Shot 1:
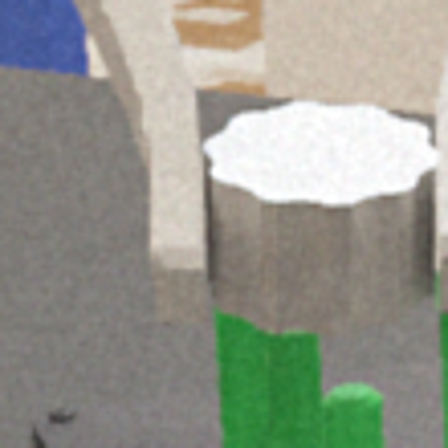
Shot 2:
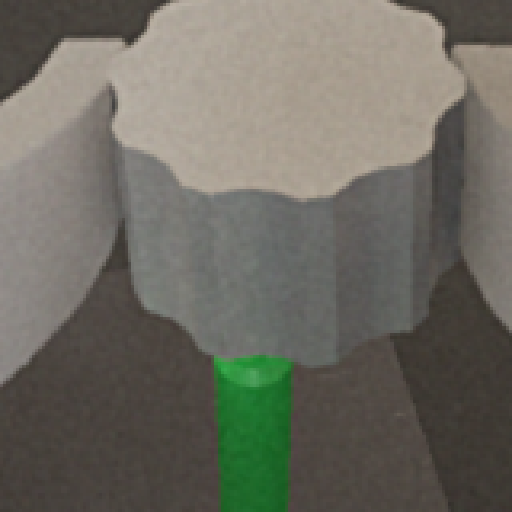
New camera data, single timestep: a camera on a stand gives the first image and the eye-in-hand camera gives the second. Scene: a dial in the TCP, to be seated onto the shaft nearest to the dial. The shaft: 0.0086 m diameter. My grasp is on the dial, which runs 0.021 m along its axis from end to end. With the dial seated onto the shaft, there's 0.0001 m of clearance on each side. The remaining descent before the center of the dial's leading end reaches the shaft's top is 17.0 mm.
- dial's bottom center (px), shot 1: (320, 284)
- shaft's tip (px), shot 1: (352, 391)
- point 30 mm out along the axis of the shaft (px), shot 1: (342, 191)
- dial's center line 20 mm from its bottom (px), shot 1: (321, 156)
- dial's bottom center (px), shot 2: (292, 238)
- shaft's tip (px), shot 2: (254, 344)
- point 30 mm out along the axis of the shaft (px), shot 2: (254, 170)
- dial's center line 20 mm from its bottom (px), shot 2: (283, 82)
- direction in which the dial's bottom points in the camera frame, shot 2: [0.04, 0.81, 0.58]
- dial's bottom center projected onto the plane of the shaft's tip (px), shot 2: (289, 331)
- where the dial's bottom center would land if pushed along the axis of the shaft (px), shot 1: (326, 396)

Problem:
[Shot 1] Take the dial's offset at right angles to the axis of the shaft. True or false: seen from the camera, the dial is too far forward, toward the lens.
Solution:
True

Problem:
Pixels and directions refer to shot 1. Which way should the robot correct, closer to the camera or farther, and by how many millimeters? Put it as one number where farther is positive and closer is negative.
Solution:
+1.7 mm

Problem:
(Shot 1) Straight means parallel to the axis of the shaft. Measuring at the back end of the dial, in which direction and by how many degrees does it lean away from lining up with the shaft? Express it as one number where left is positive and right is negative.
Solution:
-3°

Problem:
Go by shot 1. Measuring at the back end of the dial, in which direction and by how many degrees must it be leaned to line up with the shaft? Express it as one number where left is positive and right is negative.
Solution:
+3°

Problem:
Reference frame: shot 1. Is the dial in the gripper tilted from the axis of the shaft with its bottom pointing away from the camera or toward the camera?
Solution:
away

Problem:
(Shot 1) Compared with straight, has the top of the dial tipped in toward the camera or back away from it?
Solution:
It has tipped 10 degrees in toward the camera.

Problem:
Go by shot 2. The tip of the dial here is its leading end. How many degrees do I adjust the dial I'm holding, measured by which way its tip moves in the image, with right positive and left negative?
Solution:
-3°

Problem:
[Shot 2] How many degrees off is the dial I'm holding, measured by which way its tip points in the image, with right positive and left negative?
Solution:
3°
